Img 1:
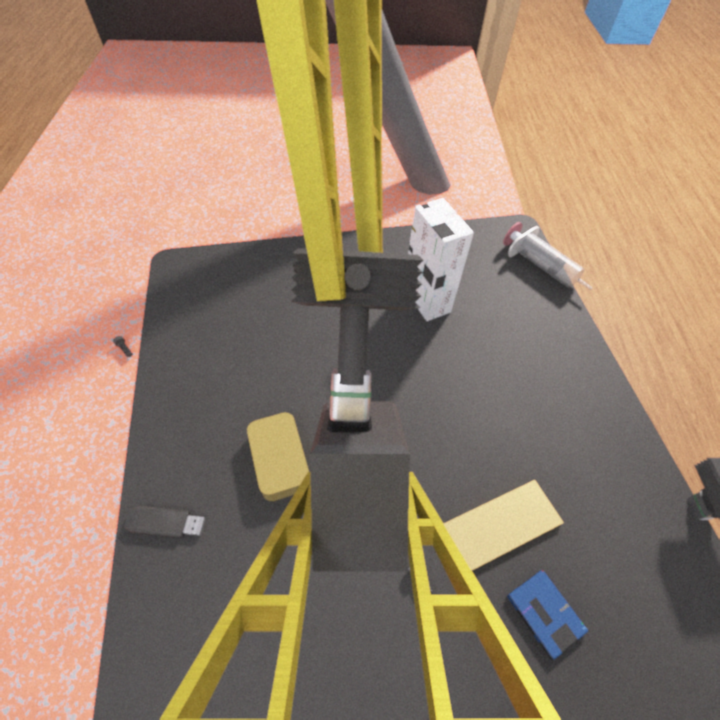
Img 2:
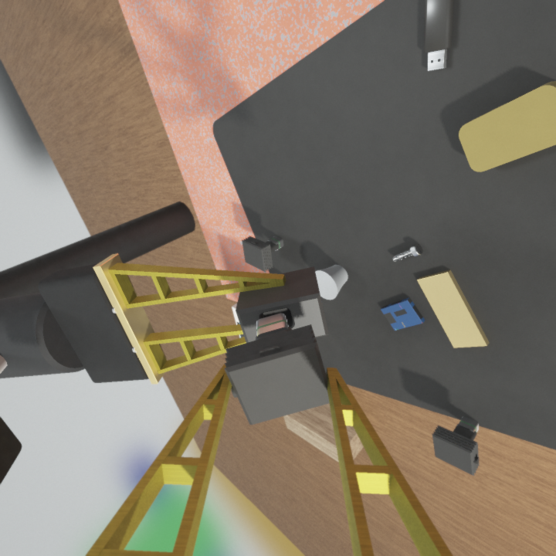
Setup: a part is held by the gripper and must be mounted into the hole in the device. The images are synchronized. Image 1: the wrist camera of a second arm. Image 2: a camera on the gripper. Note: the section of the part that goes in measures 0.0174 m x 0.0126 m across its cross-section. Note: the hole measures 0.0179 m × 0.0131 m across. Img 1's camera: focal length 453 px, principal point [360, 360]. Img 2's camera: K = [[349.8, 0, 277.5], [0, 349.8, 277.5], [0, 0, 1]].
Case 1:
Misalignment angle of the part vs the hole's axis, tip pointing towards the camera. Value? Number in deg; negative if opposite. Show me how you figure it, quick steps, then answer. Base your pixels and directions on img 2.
If it were straight, the part would be seen about 32° from end-on
It's seen about 34° from end-on
Its tail end leans 34 - 32 = 2° away from the camera, so its tip points towards the camera
=> 2
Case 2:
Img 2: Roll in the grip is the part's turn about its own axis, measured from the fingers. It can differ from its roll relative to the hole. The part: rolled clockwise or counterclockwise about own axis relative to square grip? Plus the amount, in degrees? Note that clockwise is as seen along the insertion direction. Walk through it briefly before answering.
Across its tip, its midline runs from [258, 328] to [286, 320]
Square in the fingers, that would run from [258, 324] to [286, 324]
So it's rolled about 17° counterclockwise
=> counterclockwise, 17 degrees
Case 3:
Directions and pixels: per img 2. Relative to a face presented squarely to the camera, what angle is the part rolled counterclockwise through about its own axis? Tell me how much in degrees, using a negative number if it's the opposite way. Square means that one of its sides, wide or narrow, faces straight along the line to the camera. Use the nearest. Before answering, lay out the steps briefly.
Across its tip, its midline runs from [258, 328] to [286, 320]
Square to the camera, that would run from [258, 326] to [286, 322]
So it's rolled about 9° counterclockwise
=> 9
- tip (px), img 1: [349, 415]
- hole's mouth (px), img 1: [349, 422]
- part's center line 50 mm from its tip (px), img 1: [356, 263]
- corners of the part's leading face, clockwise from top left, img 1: [331, 410], [366, 411], [368, 422], [330, 420]
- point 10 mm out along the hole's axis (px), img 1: [349, 394]
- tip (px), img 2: [272, 324]
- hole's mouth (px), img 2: [277, 320]
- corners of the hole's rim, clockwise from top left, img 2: [259, 314], [289, 308], [294, 326], [265, 332]
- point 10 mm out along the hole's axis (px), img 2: [276, 330]
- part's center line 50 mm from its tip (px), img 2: [281, 386]
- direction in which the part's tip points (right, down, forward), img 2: [-0.09, -0.44, 0.89]
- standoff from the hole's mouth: 3.3 mm
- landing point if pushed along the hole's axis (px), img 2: [272, 321]
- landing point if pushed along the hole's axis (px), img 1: [349, 425]
